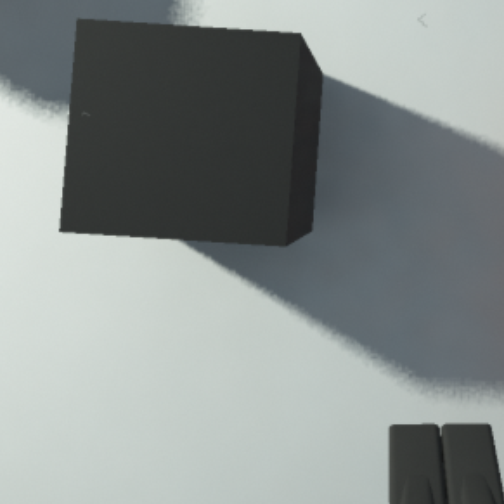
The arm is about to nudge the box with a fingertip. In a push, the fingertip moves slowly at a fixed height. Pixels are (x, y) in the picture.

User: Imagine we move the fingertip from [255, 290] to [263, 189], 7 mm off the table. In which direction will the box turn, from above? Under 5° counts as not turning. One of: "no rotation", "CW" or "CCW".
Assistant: CCW

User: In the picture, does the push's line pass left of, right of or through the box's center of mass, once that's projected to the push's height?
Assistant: Right of it

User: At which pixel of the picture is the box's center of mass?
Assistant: [212, 140]

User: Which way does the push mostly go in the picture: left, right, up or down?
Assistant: up
